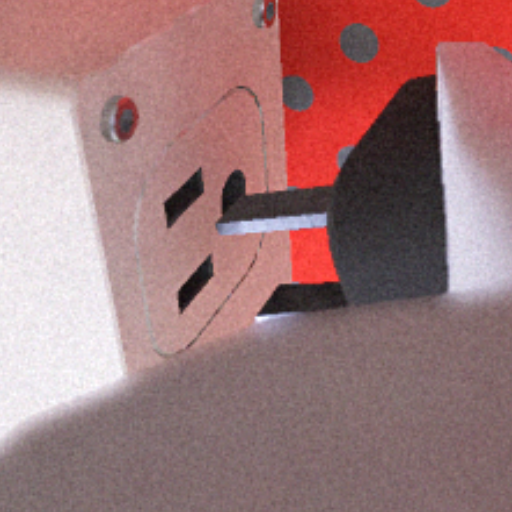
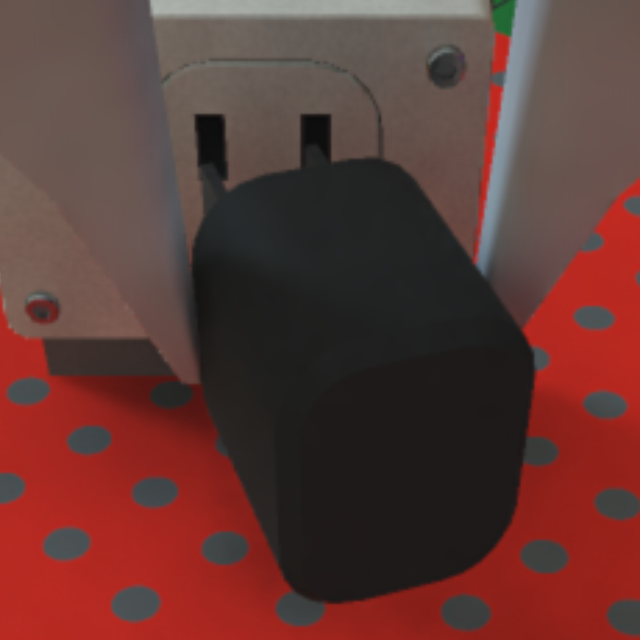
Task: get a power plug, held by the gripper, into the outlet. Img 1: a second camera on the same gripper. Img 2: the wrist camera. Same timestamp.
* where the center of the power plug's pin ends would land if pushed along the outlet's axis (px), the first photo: (208,224)
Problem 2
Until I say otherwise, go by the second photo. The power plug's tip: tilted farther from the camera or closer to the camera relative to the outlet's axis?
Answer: farther
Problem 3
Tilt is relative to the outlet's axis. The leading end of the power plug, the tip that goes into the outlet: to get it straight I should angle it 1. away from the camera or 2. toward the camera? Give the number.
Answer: 2
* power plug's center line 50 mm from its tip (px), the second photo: (408,480)
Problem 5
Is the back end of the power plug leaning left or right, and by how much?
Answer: Right, 19°
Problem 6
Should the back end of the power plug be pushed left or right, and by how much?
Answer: Left, 19°
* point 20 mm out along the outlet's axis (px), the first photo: (360,252)
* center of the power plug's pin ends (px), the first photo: (267,237)
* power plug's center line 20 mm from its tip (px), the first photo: (417,224)
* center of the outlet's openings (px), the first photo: (211,219)
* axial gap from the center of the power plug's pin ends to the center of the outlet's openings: 8.1 mm
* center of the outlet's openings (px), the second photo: (265,188)
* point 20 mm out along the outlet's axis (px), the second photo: (260,281)
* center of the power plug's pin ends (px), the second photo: (260,218)
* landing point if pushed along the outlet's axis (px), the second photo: (262,182)
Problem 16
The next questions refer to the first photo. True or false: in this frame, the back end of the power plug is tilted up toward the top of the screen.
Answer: True
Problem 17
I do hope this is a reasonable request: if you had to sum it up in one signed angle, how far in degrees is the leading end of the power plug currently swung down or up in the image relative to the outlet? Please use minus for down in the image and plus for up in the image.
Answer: -15°
